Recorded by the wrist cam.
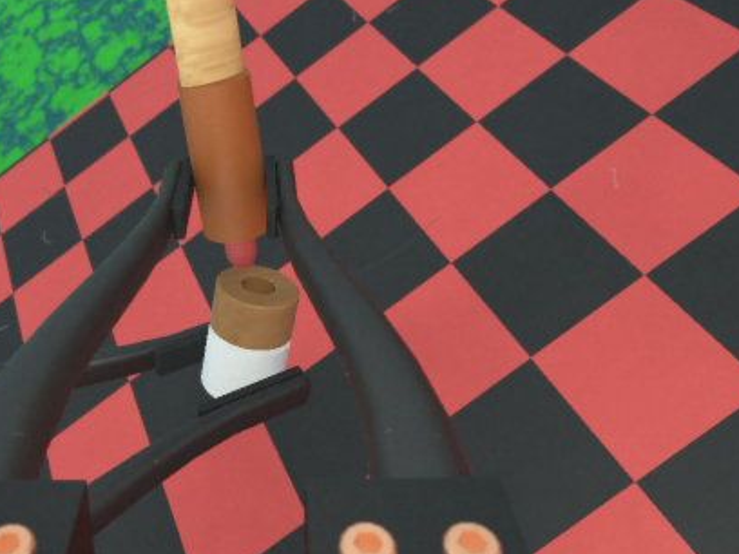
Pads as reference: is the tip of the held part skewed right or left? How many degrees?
7 degrees right
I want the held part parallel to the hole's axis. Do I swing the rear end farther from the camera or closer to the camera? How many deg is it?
3 degrees farther
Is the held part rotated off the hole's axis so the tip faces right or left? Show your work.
Tip at [243, 265]
50 mm back along its center line: [203, 15]
If it were straight, that would be at [285, 14]
The difference has a component of 80.5 px left
At about 5.66 px/mm, that's 80.5 / 5.66 = 14.2 mm
Its rear end leans asin(14.2 / 50) = 16° that way, so its tip points right
Answer: Right
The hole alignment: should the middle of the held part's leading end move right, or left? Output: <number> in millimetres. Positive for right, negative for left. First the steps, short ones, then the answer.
Tip at [243, 265], hole at [258, 284]
Gap along the axis ≈ 4.6 mm
Pushed straight in, it lands at [240, 285]
Its miss has a component of 17.8 px left
Scale that way ≈ 5.04 px/mm
Offset = 17.8 / 5.04 = 3.5 mm
Answer: 3.5
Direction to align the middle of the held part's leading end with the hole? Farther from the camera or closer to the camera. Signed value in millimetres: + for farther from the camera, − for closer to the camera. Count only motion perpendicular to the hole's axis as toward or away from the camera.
1.5
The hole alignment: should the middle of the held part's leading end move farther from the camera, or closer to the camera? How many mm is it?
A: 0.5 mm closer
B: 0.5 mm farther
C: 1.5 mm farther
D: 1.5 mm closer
C
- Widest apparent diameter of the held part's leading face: 19 px
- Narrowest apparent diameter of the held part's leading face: 9 px
